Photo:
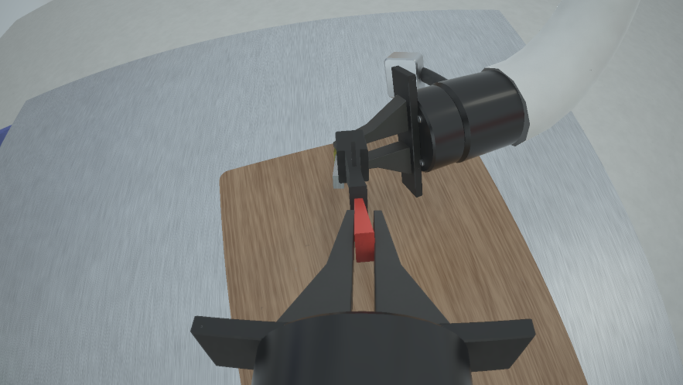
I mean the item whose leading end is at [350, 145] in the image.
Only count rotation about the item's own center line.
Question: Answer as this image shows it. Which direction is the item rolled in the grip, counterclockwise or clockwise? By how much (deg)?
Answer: Counterclockwise, 2.2°
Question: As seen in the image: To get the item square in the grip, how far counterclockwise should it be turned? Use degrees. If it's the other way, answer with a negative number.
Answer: -2.2
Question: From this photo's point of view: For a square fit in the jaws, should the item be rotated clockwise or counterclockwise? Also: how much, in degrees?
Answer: Clockwise, 2.2°
